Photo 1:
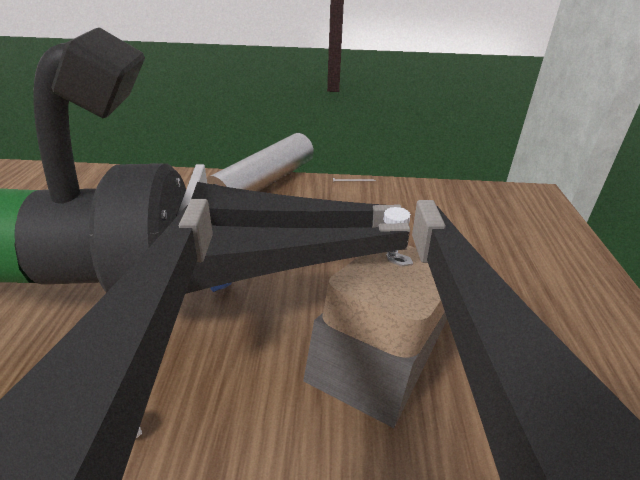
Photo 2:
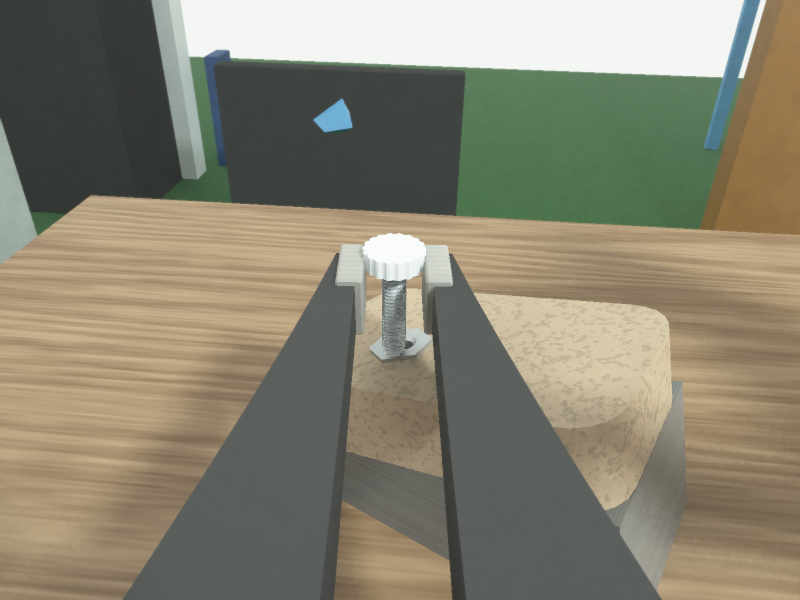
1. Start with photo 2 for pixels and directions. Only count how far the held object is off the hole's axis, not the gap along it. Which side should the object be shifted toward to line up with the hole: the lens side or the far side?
the far side

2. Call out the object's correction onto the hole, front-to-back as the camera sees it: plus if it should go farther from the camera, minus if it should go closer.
+4.2 mm

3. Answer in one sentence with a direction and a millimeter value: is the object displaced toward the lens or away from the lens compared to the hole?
It is displaced 4.2 mm toward the lens.

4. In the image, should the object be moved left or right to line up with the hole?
Right

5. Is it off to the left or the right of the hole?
left

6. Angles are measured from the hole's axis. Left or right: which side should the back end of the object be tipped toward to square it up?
Left

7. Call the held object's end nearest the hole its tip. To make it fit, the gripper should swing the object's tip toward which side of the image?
Right

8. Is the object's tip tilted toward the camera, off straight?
No.

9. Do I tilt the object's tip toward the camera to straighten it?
Yes.

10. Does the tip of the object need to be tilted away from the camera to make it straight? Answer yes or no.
no
